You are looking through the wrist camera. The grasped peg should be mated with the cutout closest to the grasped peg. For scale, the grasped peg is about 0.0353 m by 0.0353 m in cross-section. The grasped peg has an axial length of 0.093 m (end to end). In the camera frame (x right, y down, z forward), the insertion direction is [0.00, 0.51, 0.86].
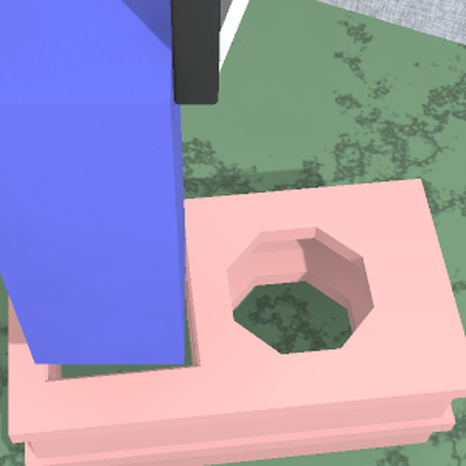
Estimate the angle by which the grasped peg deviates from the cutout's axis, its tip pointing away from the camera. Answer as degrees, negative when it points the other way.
-1

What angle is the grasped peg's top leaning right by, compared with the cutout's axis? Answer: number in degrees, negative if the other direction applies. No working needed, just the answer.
0

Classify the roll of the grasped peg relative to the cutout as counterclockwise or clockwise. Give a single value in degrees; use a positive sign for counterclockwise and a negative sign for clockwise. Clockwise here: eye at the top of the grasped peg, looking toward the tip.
-6

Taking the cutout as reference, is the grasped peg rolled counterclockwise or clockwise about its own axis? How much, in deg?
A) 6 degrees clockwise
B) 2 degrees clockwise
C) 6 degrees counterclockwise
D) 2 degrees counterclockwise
A

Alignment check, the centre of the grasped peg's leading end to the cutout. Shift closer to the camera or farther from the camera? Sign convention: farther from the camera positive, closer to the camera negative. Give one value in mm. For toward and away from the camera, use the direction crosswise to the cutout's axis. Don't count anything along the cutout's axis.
+7.2

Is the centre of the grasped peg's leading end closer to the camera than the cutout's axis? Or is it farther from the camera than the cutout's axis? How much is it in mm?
closer, 7.2 mm

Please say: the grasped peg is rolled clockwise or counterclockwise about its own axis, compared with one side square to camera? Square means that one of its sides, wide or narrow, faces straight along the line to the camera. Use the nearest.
clockwise
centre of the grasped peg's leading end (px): [113, 298]
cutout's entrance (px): [118, 305]
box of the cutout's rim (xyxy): [44, 237, 197, 378]
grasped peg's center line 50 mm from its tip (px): [91, 178]
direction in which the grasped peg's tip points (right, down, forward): [0.01, 0.53, 0.85]
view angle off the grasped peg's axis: 29 degrees
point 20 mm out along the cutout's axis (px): [112, 267]
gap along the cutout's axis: 17.3 mm
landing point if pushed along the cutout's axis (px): [118, 329]
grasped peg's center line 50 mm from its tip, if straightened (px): [93, 181]
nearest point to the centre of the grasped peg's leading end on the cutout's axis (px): [113, 273]
